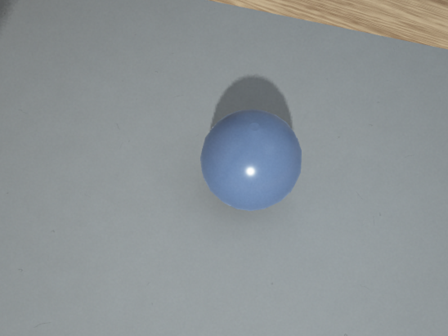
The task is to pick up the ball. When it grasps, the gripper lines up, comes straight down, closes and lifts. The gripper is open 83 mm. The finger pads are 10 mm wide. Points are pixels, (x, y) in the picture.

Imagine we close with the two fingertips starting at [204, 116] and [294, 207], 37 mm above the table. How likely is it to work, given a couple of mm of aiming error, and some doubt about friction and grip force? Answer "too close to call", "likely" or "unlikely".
likely
